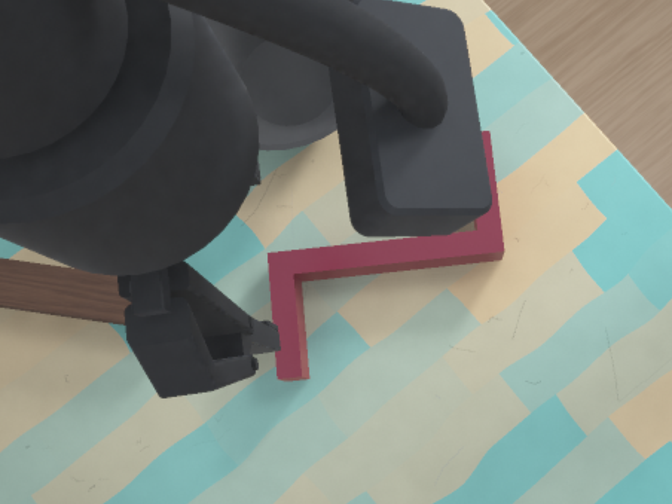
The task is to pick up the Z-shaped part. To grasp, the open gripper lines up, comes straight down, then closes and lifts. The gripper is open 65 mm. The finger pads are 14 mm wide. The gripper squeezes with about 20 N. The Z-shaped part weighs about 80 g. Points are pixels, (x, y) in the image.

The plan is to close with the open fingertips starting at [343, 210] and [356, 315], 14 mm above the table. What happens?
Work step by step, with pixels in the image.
Way in: clear.
The fingers overlap it by 10 mm from their tips.
Width at the pads: 14 mm
Once gripped, the pads press on it head-on.
Weight: about 80 g
Center of mass: [387, 256], 22 mm horizontally from the middle of where it's gripped
The pads can hold that.
Answer: It's held firmly, and lifts cleanly.
